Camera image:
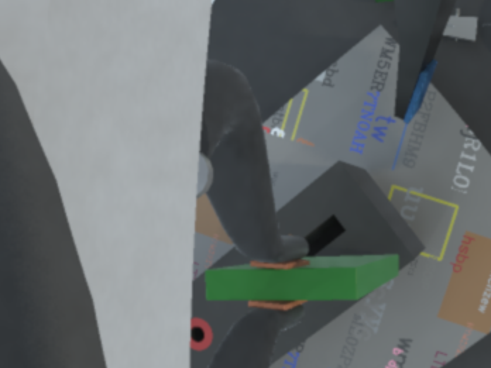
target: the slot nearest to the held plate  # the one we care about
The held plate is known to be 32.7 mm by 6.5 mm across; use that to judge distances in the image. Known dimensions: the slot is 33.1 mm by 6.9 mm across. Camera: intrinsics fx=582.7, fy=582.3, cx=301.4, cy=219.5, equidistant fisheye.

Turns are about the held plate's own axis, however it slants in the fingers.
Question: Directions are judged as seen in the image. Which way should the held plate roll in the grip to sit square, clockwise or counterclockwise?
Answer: clockwise
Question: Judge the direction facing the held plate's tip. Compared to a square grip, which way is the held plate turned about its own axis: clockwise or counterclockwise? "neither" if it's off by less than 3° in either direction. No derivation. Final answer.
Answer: clockwise
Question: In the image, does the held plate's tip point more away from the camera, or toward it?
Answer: away
